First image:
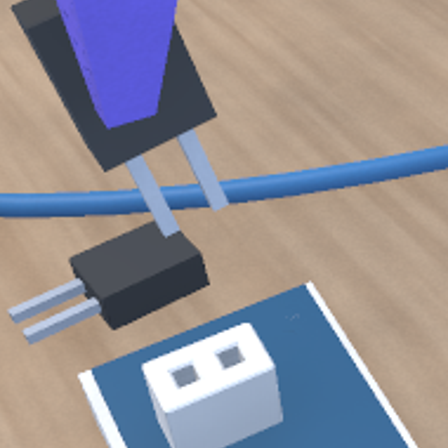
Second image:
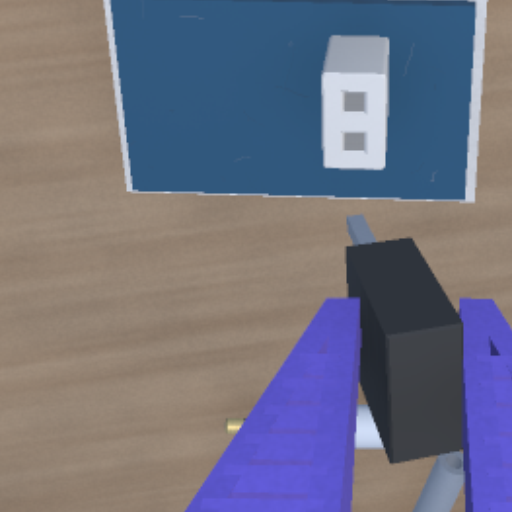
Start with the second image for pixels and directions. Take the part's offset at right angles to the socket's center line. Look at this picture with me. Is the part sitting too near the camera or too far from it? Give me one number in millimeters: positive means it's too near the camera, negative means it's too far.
-3.2 mm

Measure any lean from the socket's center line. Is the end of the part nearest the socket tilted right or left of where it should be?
left

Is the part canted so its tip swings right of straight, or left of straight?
Left

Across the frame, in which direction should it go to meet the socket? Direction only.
left

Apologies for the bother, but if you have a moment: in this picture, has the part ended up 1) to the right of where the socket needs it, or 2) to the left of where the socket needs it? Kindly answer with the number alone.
1

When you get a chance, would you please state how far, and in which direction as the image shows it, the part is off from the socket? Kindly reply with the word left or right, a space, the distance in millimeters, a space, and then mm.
right 2.7 mm

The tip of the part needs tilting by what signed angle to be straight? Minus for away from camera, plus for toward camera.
+11°
